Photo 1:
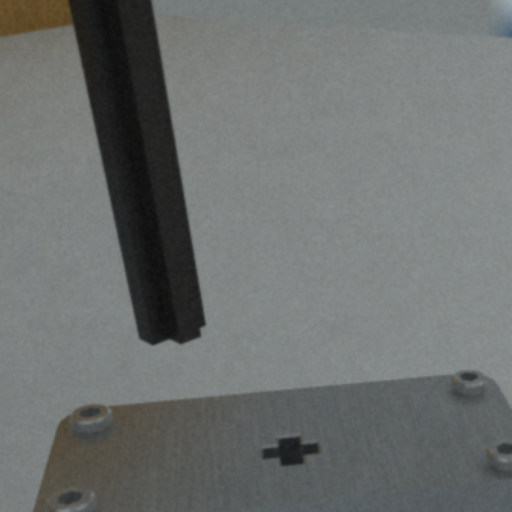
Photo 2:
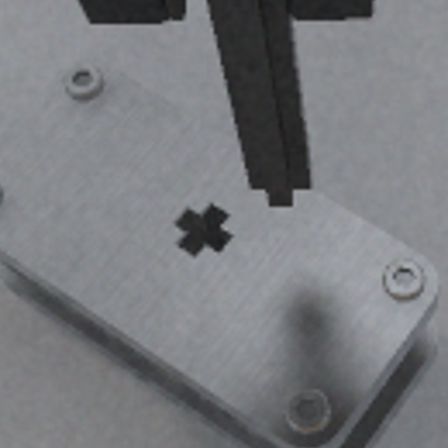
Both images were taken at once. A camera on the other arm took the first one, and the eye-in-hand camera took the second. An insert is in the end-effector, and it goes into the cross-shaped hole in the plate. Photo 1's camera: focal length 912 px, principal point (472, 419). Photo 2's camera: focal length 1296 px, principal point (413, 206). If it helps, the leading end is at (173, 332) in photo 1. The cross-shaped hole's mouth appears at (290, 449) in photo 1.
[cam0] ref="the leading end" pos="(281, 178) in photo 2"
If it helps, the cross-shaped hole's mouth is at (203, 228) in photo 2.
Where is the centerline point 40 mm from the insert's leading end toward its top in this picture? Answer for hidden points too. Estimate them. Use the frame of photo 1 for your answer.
(115, 26)

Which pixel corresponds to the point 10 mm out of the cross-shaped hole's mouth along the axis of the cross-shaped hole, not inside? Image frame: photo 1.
(285, 395)

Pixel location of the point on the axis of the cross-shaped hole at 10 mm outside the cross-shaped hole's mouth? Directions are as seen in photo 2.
(193, 200)

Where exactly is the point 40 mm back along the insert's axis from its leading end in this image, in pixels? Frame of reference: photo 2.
(253, 22)

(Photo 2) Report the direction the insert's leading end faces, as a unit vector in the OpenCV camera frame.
[-0.01, 0.43, 0.90]

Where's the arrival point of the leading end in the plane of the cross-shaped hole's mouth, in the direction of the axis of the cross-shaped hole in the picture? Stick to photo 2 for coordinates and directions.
(297, 250)

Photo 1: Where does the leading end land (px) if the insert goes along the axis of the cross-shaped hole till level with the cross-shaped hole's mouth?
(196, 477)

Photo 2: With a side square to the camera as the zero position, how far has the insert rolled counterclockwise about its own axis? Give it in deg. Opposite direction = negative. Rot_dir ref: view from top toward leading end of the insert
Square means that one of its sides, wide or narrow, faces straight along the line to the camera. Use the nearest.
-9.8

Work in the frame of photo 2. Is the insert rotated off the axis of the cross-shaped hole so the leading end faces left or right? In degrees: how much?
left, 0.9°

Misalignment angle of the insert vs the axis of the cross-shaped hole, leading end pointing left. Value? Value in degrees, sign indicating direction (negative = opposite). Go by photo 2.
0.9

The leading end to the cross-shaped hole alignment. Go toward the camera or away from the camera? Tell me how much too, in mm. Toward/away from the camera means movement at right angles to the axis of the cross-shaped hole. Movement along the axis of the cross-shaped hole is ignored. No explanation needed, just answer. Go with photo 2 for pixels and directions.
away, 8.4 mm

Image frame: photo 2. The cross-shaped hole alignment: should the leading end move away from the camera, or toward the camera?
away

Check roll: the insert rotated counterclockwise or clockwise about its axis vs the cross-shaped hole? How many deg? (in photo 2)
counterclockwise, 35.8°

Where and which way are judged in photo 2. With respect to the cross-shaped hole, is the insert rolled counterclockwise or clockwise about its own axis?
counterclockwise

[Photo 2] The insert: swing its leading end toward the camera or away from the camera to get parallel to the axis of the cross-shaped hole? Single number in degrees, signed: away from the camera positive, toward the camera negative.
-1.3
